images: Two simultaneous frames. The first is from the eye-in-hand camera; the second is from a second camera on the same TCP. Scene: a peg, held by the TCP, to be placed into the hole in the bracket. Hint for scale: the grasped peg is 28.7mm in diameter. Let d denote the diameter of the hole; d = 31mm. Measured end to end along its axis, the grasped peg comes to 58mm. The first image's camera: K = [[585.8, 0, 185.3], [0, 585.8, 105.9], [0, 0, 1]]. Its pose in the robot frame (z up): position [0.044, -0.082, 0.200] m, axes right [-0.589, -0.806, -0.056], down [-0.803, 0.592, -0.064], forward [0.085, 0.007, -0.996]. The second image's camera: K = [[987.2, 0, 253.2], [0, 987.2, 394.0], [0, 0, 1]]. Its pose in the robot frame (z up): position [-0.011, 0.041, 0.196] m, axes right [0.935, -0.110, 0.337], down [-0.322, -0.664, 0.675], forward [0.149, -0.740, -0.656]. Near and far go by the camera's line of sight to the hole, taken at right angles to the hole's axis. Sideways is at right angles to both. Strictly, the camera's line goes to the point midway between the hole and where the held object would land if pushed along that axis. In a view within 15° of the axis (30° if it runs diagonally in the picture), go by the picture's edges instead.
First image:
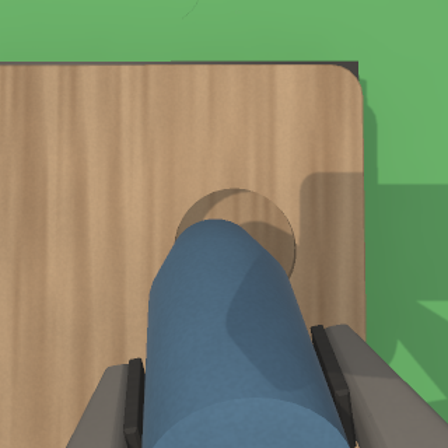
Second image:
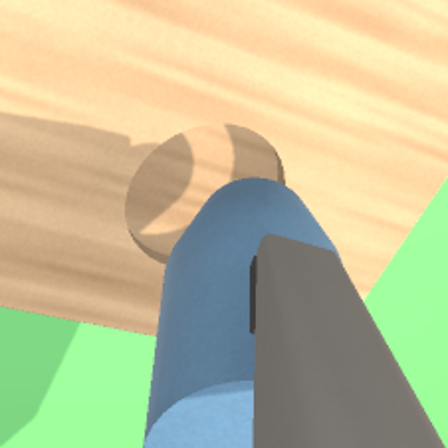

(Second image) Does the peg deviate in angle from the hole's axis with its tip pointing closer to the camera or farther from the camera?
Farther

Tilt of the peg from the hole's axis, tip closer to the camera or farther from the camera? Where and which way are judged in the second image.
Farther

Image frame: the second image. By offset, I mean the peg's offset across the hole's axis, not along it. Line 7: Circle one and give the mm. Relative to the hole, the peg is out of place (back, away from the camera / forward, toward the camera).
Forward, toward the camera, 2.3 mm
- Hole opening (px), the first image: (234, 249)
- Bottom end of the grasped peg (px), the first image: (213, 257)
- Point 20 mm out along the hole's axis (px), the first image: (237, 265)
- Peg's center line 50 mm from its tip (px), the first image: (241, 438)
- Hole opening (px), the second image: (206, 199)
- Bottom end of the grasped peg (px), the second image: (254, 228)
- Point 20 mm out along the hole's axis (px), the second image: (242, 263)
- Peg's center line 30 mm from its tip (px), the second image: (254, 334)
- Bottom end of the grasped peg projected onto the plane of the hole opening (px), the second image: (224, 177)
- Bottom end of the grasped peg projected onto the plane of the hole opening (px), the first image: (214, 245)

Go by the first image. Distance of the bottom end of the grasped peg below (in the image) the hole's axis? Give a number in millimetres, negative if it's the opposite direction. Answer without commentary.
-1.1

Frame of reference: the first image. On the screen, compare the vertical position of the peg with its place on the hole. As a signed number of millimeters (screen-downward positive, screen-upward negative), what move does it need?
+1.1 mm
